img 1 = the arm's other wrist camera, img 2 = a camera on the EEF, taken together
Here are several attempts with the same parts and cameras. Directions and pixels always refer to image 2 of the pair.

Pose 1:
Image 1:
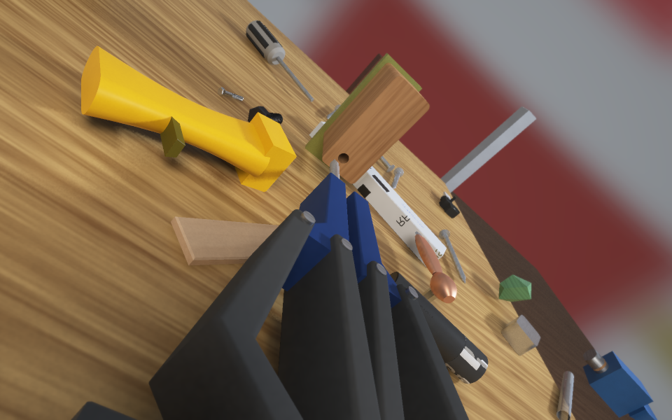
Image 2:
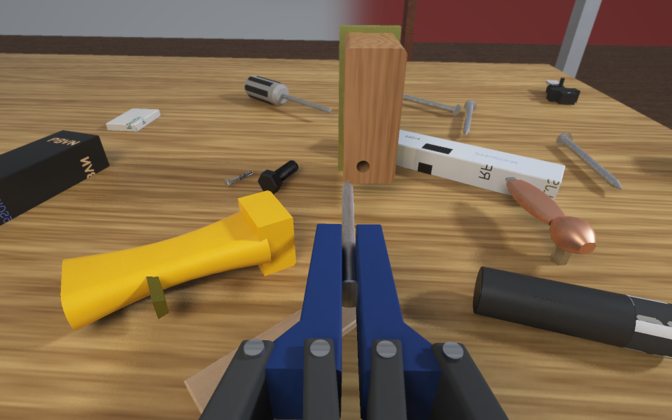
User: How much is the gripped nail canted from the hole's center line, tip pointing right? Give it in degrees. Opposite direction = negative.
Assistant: 0

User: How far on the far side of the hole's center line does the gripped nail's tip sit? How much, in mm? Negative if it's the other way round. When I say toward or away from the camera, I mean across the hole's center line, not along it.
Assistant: -1

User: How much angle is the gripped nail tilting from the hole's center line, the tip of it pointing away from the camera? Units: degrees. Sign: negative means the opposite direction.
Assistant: 0
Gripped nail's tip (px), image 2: [347, 180]
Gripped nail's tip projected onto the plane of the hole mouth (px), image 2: [347, 165]
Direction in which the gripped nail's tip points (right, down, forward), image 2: [0.02, -0.54, 0.84]

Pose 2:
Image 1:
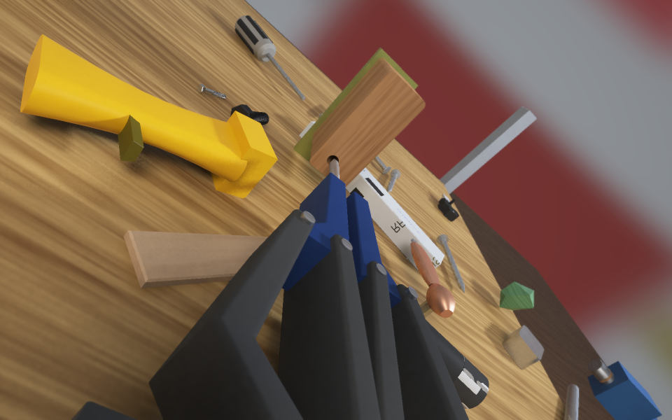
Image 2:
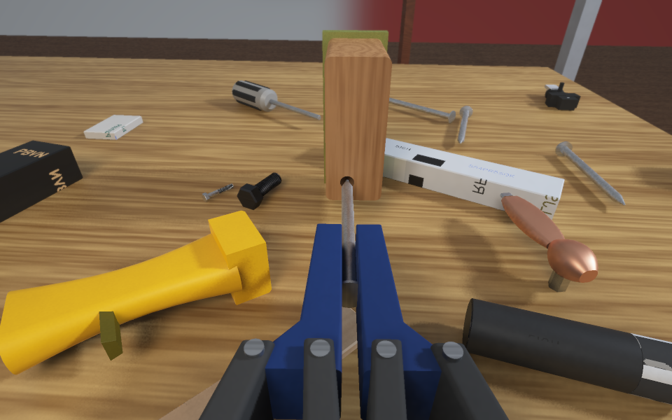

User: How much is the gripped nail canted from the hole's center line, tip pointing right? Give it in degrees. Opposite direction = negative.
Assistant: 0

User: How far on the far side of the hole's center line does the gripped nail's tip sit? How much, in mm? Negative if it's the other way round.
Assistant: -1

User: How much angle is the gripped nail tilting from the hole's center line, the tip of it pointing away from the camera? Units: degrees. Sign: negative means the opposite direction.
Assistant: 0
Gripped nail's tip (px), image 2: [346, 180]
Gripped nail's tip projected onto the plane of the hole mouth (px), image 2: [346, 179]
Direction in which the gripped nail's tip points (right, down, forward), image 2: [0.01, -0.55, 0.84]
